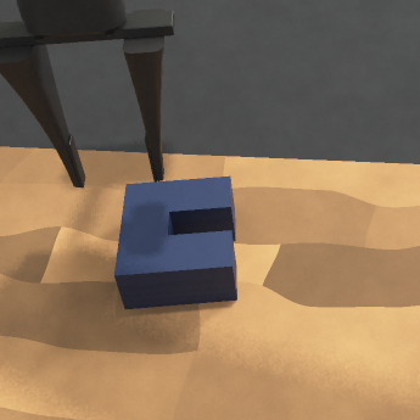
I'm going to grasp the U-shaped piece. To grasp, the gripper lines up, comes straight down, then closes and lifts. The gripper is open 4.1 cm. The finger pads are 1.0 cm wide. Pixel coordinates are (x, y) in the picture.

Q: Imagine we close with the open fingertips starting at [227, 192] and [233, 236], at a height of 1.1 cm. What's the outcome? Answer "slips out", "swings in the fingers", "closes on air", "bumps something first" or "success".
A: success
